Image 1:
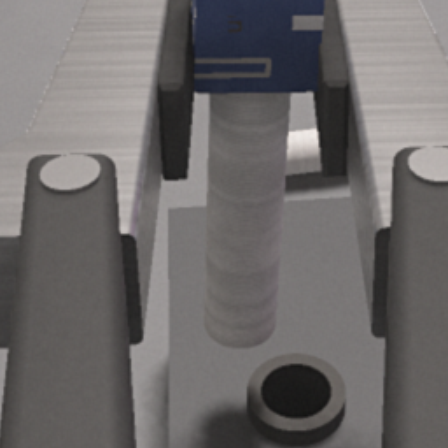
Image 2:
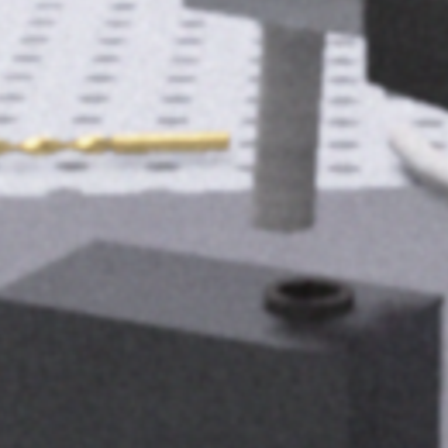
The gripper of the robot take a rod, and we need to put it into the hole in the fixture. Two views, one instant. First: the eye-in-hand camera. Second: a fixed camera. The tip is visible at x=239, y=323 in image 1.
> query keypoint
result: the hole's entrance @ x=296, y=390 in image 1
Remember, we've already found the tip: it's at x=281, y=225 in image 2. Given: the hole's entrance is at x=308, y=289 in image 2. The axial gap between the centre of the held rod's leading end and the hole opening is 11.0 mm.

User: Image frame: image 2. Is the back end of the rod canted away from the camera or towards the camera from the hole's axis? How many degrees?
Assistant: 1 degree away
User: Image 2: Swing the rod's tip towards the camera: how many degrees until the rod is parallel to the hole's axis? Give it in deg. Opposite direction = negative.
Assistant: -1
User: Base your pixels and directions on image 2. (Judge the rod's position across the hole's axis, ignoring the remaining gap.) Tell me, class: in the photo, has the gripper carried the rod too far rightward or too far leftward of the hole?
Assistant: It has carried it too far leftward.
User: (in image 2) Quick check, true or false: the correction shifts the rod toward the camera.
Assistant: False
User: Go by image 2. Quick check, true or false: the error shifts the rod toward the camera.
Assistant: True
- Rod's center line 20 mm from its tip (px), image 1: x=245, y=192
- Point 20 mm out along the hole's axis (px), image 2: x=309, y=148
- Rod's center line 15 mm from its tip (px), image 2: x=288, y=116
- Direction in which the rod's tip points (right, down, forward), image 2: [-0.07, 0.96, 0.28]
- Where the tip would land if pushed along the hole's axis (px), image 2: x=281, y=303
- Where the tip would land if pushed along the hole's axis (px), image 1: x=241, y=390
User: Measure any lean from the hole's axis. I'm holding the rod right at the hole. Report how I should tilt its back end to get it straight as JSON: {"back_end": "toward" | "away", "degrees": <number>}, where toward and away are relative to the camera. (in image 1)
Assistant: {"back_end": "away", "degrees": 2}
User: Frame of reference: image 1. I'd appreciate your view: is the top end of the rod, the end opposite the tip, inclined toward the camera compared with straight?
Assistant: Yes
